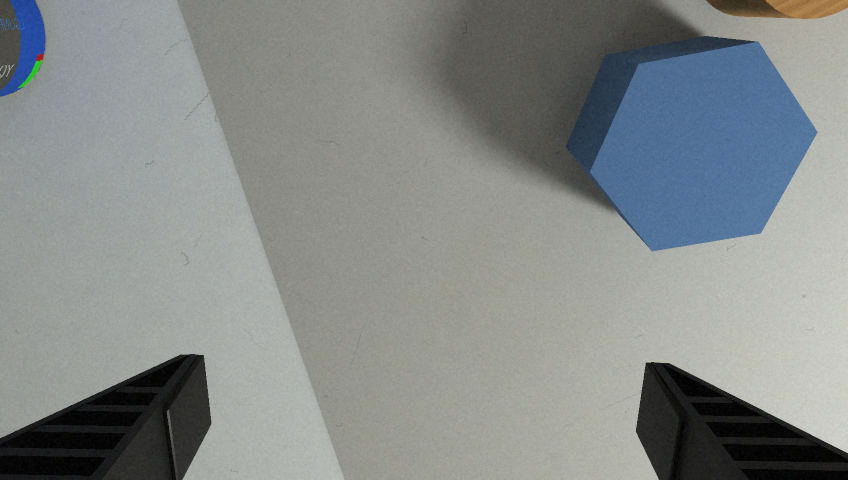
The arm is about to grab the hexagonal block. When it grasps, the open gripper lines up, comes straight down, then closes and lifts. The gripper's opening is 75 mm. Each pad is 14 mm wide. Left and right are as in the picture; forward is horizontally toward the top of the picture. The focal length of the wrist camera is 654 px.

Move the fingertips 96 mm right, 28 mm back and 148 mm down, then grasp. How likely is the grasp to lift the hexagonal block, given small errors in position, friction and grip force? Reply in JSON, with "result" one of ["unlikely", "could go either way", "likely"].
{"result": "unlikely"}

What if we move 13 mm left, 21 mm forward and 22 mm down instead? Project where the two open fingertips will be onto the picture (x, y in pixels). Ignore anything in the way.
(166, 231) and (551, 237)
